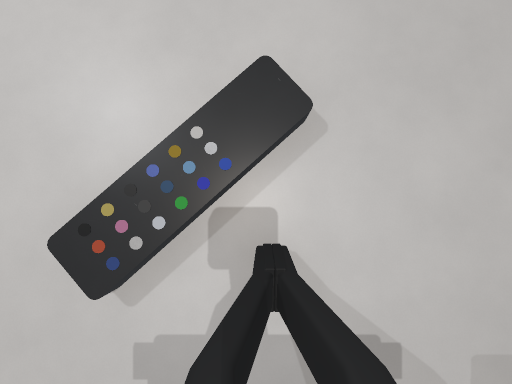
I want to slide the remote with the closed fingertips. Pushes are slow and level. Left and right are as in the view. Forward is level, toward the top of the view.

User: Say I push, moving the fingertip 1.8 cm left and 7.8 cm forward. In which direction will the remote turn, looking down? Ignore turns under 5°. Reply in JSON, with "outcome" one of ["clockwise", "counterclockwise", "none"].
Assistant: {"outcome": "counterclockwise"}

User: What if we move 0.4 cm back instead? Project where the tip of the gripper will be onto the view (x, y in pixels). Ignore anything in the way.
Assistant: (271, 268)
